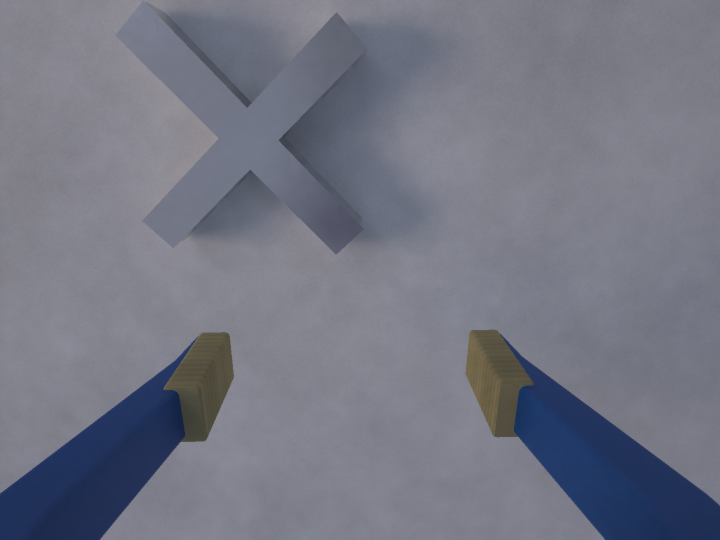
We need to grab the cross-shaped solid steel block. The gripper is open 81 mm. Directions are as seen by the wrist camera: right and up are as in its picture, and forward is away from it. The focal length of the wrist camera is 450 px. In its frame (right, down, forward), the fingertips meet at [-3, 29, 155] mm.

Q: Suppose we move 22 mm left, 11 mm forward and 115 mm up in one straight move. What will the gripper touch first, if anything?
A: The cross-shaped solid steel block

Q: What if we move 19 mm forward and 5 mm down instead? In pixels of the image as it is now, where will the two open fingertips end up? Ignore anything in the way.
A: [246, 360] and [455, 358]

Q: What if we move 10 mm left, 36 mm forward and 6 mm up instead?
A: [233, 325] and [424, 323]
